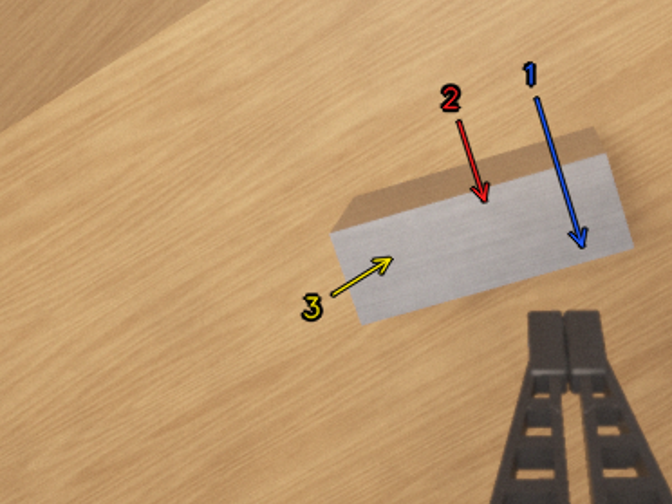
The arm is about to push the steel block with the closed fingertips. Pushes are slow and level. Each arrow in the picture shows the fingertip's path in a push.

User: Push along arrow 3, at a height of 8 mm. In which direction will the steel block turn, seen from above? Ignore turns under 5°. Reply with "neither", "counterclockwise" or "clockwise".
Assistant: neither
